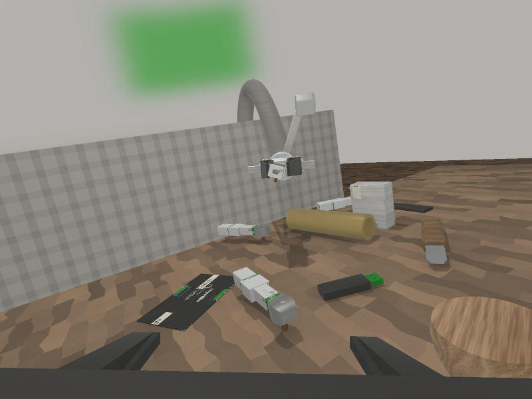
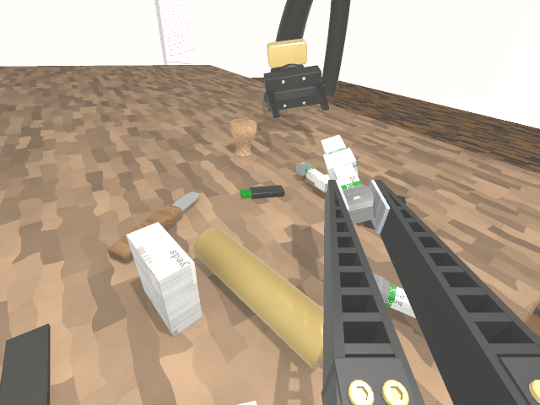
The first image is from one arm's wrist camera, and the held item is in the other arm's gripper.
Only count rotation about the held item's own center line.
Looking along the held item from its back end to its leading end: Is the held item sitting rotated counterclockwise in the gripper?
yes

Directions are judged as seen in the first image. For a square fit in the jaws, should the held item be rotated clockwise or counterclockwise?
counterclockwise

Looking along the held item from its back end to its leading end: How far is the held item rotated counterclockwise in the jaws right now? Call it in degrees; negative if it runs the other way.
20

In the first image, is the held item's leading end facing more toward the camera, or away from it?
toward

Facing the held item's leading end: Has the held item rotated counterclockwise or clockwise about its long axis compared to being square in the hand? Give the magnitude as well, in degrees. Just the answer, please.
20° clockwise
